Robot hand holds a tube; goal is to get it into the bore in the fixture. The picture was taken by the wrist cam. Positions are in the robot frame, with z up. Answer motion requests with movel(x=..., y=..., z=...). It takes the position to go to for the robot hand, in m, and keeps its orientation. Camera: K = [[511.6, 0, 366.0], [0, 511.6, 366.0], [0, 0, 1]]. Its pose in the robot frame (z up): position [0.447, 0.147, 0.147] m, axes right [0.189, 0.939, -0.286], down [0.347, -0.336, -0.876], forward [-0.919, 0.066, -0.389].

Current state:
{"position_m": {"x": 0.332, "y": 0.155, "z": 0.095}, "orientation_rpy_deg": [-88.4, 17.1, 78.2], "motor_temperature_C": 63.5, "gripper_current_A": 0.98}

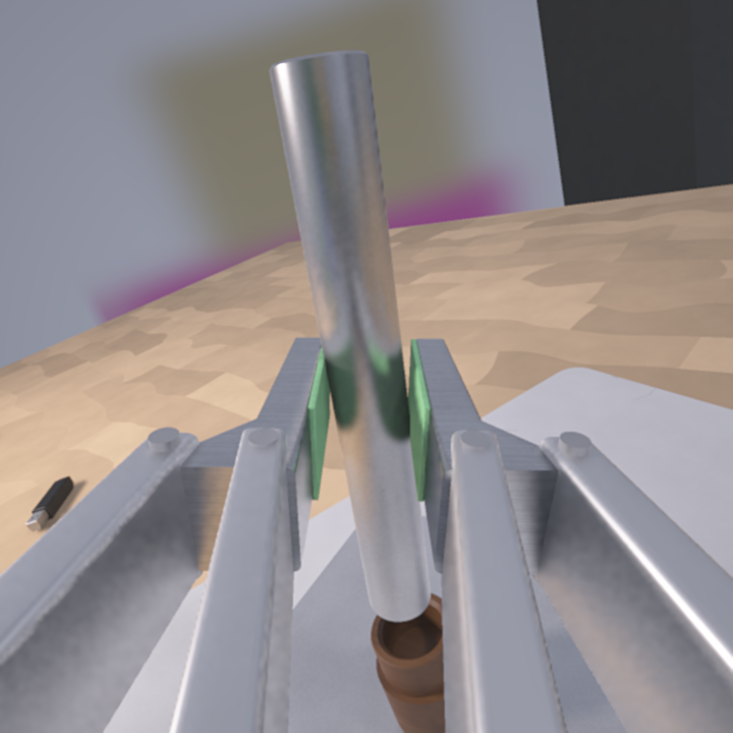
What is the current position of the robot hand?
{"x": 0.332, "y": 0.155, "z": 0.095}
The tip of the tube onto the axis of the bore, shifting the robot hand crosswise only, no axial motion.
movel(x=0.332, y=0.155, z=0.095)
